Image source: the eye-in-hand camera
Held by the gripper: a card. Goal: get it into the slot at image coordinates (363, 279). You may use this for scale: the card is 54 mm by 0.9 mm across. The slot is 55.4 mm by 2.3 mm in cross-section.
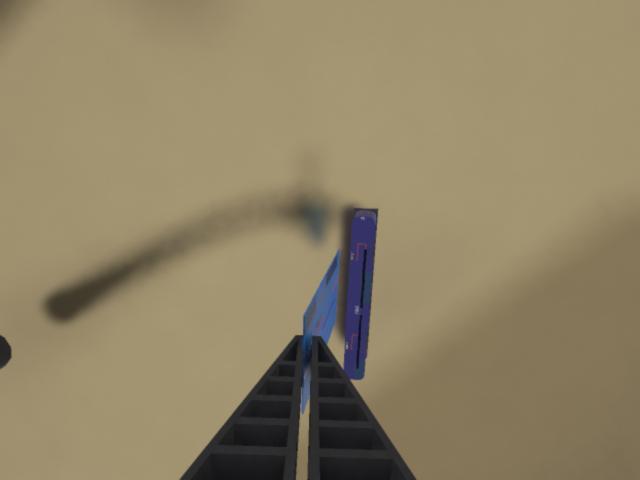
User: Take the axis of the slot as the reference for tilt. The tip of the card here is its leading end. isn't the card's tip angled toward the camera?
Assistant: yes
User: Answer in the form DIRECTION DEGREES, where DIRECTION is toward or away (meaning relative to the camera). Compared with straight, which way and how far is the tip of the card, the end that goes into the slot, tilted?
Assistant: toward 6.2
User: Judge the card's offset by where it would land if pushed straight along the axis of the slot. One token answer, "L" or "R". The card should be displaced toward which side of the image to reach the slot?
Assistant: R
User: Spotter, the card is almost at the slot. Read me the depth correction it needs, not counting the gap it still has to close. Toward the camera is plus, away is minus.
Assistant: -14.8 mm
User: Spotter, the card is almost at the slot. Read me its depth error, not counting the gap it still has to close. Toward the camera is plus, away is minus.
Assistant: +14.8 mm
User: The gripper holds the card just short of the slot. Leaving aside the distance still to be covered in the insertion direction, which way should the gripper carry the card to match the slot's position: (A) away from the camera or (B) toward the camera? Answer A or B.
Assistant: A
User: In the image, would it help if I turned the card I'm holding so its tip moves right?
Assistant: No
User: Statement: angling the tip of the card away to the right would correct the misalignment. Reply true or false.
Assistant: false
